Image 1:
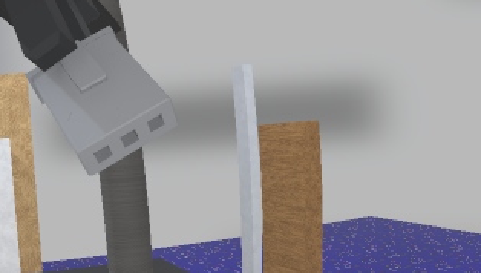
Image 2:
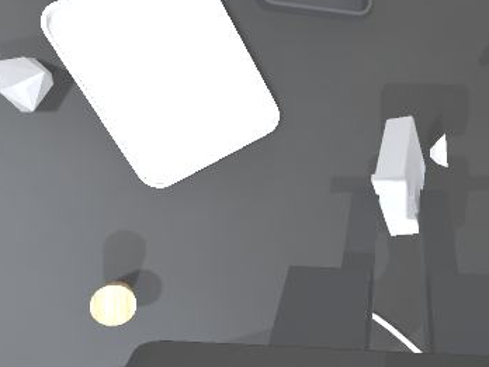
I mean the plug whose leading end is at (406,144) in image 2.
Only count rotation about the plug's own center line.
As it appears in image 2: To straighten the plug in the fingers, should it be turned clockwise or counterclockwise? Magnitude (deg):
16 degrees clockwise

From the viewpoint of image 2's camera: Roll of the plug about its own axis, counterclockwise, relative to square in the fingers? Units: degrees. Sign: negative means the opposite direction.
+16

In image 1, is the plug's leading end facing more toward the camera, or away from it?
Toward

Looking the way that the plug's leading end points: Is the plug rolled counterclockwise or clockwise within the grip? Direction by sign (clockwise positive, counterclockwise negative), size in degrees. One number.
-16

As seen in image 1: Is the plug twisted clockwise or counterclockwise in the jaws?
Clockwise
